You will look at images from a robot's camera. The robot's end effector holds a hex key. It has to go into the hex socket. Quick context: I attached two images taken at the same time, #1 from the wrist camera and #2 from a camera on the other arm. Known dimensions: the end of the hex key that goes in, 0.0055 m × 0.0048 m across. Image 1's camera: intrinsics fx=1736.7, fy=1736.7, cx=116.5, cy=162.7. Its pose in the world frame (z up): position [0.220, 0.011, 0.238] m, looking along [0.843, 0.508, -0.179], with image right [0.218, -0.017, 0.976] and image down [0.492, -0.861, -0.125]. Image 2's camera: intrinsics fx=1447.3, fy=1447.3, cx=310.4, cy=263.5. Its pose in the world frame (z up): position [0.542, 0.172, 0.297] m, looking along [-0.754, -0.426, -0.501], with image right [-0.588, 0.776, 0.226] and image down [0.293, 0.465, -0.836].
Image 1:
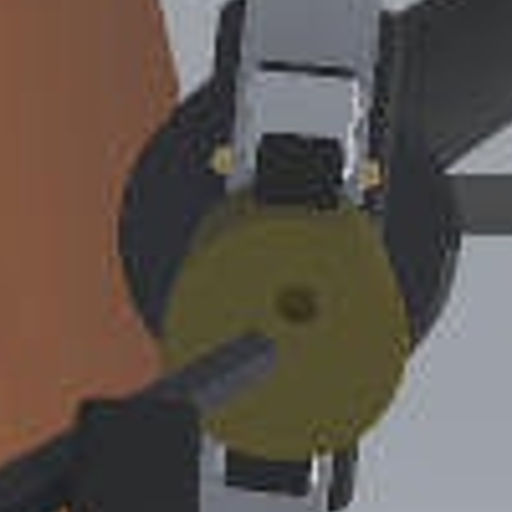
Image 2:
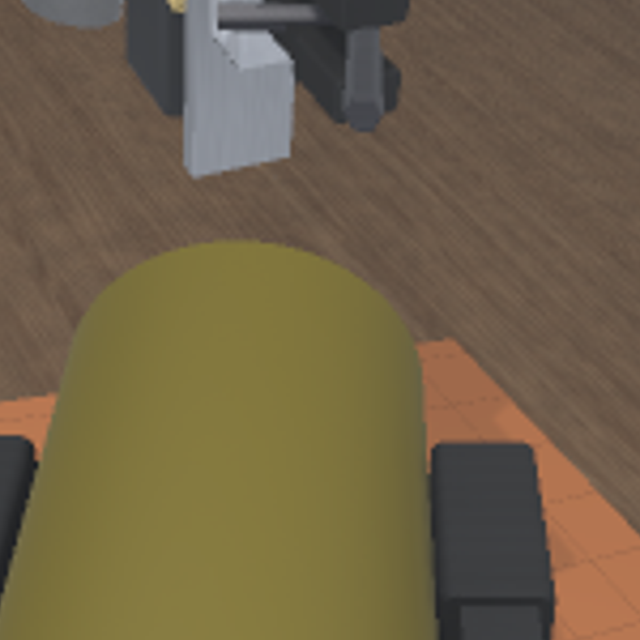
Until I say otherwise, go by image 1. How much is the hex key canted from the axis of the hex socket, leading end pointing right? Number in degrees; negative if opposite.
+15.0
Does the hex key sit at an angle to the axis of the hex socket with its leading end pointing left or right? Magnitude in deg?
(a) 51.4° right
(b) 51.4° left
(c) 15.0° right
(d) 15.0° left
c
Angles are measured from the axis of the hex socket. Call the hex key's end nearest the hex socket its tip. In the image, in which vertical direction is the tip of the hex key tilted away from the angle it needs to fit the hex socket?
Down
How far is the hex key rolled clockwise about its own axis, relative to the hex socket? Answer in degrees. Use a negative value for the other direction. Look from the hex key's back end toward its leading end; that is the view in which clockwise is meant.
-0.3
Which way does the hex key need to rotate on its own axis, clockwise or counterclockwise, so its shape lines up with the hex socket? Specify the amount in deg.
Clockwise, 0.3°
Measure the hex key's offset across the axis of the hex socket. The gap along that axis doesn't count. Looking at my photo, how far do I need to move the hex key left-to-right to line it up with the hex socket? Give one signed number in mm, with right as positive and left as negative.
+4.4 mm
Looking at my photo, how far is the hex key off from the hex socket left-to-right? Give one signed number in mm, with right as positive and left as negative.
-4.4 mm
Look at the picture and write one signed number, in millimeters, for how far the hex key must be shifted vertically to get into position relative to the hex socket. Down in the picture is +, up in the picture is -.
+6.6 mm
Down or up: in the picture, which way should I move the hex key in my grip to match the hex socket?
down
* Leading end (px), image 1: (254, 353)
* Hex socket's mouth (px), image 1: (297, 305)
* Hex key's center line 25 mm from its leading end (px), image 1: (176, 399)
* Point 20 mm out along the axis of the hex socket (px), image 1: (296, 334)
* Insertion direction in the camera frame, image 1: [0.10, -0.10, 0.99]
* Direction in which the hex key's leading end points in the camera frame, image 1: [0.36, -0.07, 0.93]
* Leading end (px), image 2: (363, 114)
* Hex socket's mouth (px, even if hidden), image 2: (300, 375)
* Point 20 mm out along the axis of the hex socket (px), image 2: (306, 260)
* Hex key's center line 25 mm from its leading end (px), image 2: (363, 76)
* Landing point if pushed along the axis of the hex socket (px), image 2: (363, 415)
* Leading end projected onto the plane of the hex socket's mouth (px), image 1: (266, 258)
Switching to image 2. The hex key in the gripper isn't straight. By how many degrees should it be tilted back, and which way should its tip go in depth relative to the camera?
15.1°, tip away from the camera
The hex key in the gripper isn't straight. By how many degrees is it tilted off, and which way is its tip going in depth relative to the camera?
15.1°, tip toward the camera
